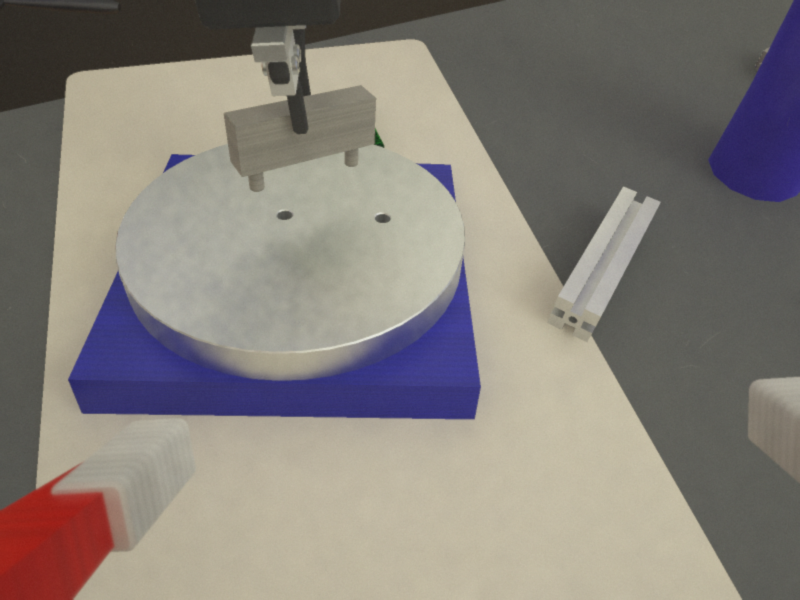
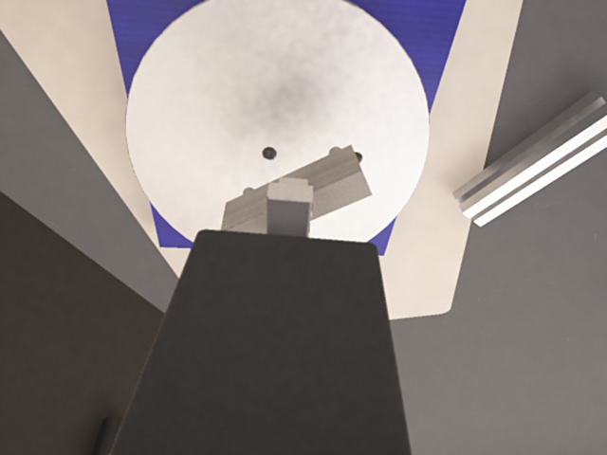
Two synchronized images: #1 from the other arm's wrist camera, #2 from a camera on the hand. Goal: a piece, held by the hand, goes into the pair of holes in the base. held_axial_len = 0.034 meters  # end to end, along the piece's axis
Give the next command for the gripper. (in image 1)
Twist the piece 30.8° clockwise, as seen from its back end. Move the piece 11.6 mm to the right and 2.5 mm toward the viewer. Then push it straight in.

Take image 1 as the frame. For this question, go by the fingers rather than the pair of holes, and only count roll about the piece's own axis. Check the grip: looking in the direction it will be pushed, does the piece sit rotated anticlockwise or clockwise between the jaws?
It sits rotated anticlockwise between the jaws.

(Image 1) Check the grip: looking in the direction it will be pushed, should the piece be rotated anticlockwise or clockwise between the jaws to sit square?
It should be rotated clockwise between the jaws.
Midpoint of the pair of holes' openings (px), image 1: [333, 216]
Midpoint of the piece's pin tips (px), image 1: [305, 175]
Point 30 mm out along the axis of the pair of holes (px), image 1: [332, 160]
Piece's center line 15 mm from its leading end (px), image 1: [304, 145]
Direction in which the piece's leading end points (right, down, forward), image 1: [-0.07, 0.71, 0.70]
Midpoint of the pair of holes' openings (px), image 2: [312, 156]
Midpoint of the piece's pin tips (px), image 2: [291, 172]
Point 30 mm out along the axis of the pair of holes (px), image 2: [317, 187]
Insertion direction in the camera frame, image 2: [-0.03, -0.62, 0.78]
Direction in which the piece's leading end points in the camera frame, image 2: [-0.05, -0.61, 0.79]
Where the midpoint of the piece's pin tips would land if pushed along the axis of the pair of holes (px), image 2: [290, 152]
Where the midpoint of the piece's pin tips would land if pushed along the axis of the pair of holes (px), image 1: [308, 213]

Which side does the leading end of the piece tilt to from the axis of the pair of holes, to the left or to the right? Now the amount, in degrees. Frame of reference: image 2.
Left, 1.2°
